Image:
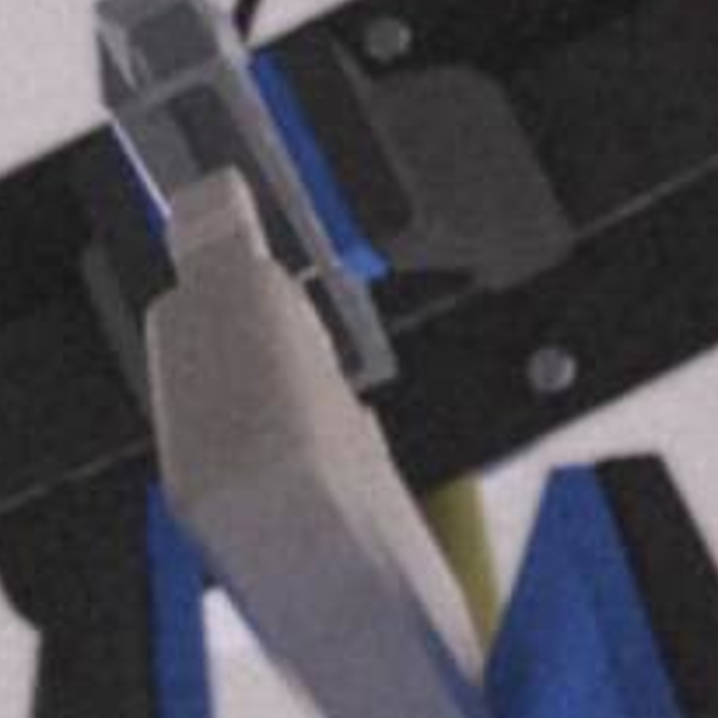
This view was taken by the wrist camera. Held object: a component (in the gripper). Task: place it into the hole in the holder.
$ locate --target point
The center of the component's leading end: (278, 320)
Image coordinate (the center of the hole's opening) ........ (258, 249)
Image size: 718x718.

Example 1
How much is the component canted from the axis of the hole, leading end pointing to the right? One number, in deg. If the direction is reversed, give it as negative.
0

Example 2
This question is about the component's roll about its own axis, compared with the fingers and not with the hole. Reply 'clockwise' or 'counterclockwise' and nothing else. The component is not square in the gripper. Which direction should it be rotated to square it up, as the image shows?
clockwise

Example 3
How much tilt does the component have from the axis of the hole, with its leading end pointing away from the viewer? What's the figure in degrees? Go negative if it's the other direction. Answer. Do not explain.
0

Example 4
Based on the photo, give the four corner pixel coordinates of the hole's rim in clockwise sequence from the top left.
(132, 115), (211, 75), (370, 368), (299, 402)

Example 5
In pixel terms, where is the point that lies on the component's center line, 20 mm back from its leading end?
(324, 502)

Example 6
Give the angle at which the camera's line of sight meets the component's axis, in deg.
32 degrees

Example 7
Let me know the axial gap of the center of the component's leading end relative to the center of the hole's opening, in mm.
10 mm

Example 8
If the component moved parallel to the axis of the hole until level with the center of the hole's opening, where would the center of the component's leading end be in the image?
(259, 249)
